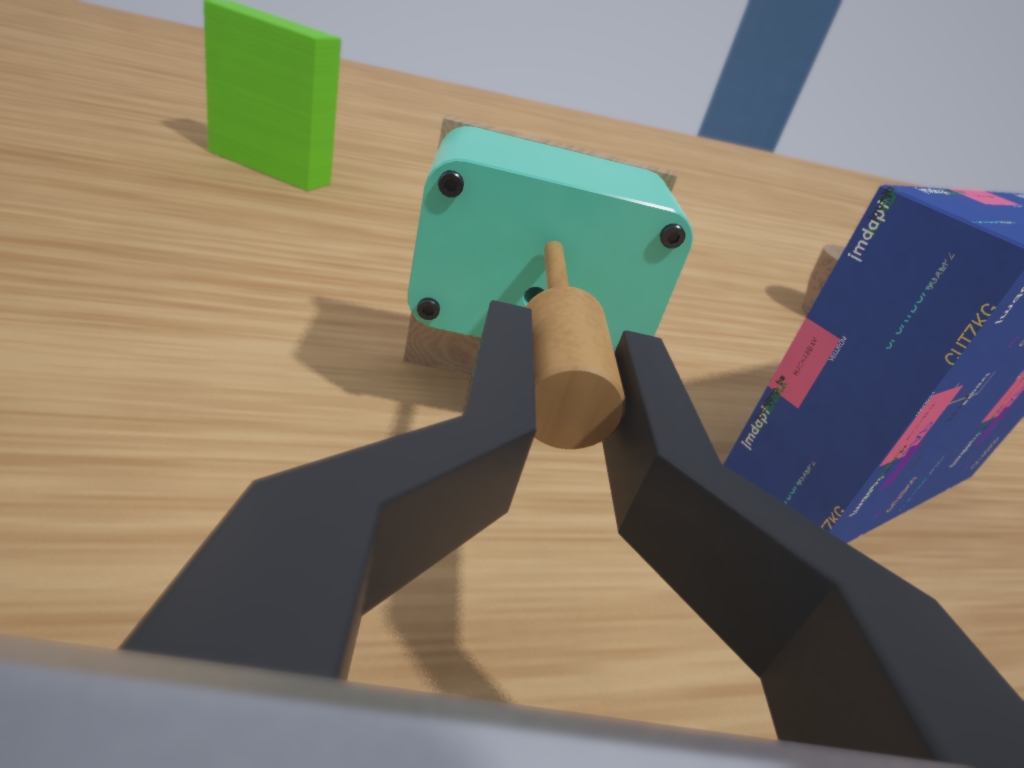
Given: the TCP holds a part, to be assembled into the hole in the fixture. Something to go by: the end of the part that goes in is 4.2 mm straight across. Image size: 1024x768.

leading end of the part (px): (553, 249)
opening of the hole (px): (535, 297)
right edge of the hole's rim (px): (546, 296)
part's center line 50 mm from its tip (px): (568, 375)
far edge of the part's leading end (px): (554, 258)
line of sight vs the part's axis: 22.9°
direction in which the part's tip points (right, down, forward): [0.00, -0.56, 0.83]
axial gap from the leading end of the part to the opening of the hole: 1.4 mm
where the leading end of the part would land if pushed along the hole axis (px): (553, 247)
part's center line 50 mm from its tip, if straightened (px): (568, 375)
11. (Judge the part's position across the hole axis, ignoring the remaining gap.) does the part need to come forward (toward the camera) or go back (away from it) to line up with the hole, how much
back, 12.2 mm
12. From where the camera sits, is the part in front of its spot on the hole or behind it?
in front
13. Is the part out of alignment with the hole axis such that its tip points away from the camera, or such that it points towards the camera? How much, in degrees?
0.0°
